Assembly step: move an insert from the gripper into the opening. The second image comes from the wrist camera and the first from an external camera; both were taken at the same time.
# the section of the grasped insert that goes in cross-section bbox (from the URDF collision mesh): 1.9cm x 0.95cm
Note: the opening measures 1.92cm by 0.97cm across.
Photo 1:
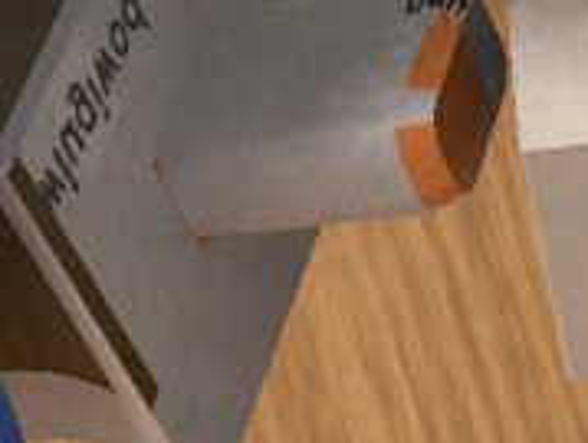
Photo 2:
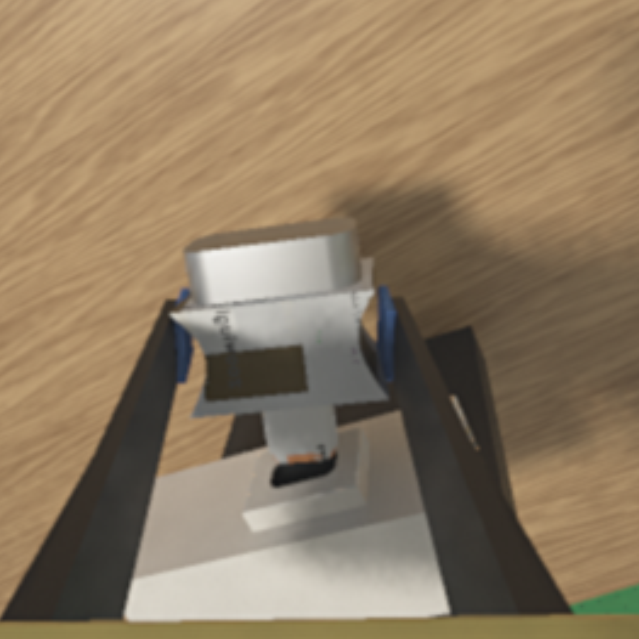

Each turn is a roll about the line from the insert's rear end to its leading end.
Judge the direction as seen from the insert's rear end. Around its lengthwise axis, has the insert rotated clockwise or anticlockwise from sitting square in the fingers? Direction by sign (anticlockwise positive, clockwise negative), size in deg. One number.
-6

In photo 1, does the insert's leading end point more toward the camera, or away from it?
Toward

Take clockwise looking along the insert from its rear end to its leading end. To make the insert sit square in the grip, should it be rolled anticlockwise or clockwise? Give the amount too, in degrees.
Anticlockwise, 6°
